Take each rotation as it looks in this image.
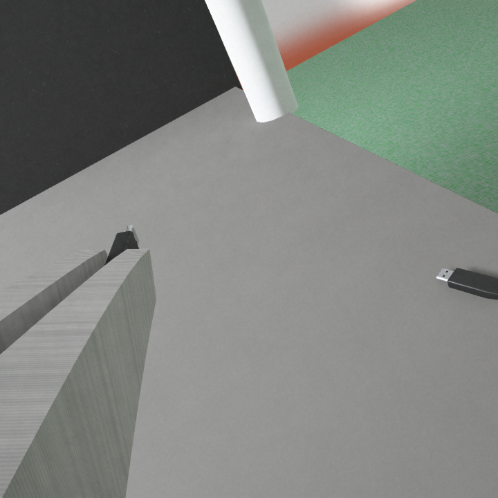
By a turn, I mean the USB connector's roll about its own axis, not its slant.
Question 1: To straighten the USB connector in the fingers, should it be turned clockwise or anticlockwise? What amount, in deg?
Clockwise, 9 deg
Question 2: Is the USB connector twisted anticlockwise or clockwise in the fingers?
Anticlockwise
